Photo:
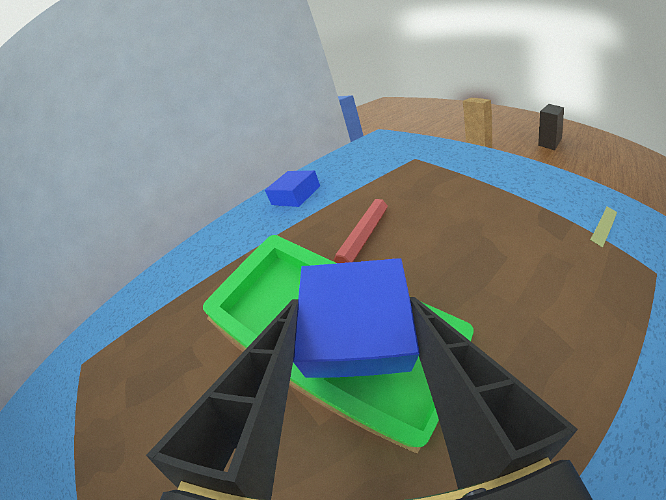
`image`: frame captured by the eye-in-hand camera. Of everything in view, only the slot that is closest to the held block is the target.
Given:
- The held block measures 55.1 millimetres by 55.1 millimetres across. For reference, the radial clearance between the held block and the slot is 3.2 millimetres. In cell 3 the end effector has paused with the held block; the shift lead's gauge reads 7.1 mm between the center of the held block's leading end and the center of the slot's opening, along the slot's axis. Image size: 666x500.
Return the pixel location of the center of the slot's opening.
[399, 359]
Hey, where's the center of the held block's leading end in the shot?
[356, 330]
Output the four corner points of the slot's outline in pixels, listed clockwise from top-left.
[376, 297], [463, 337], [423, 431], [323, 379]
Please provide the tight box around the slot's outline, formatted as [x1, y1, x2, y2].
[323, 297, 463, 431]
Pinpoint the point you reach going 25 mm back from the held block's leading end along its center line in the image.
[353, 307]
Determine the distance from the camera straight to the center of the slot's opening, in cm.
15.4 cm
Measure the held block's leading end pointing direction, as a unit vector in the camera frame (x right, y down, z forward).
[0.12, 0.68, 0.72]
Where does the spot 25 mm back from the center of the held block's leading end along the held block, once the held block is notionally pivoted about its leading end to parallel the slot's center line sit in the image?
[356, 309]
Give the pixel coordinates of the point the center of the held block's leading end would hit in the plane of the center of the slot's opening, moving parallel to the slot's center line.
[355, 334]
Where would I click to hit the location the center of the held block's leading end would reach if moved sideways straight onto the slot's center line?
[401, 356]
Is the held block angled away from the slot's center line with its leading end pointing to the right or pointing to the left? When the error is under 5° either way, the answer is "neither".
neither
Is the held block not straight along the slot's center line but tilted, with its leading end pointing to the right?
Yes
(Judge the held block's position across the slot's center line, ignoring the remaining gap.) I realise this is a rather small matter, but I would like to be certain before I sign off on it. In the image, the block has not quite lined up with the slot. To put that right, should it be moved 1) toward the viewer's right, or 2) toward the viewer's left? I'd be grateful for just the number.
1
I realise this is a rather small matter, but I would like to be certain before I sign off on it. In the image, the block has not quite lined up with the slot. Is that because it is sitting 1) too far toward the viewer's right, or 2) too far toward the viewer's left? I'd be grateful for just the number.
2
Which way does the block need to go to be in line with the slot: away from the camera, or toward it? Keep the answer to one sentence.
It needs to go toward the camera.
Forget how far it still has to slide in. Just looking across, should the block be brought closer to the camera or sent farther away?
closer
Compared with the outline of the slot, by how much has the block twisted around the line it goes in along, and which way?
Anticlockwise, 33°.
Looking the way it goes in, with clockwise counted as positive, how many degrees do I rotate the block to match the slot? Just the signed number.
+33
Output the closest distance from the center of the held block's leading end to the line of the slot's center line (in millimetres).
29.4 mm
